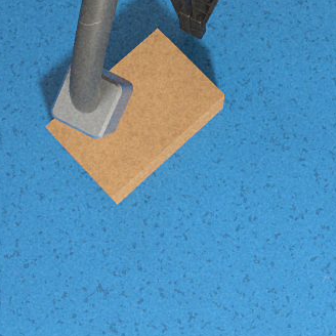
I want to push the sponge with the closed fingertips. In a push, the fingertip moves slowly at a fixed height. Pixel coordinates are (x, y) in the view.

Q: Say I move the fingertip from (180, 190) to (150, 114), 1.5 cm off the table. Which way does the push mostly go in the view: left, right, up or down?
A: up

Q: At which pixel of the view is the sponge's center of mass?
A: (137, 116)

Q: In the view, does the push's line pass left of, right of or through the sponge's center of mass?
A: Right of it

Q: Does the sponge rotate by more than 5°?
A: Yes.
